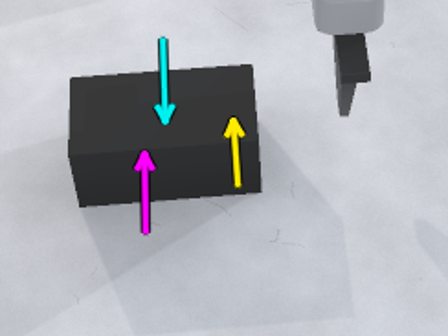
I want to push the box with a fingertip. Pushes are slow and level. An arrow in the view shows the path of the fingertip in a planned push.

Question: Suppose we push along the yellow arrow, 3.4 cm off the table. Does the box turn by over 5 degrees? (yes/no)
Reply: yes
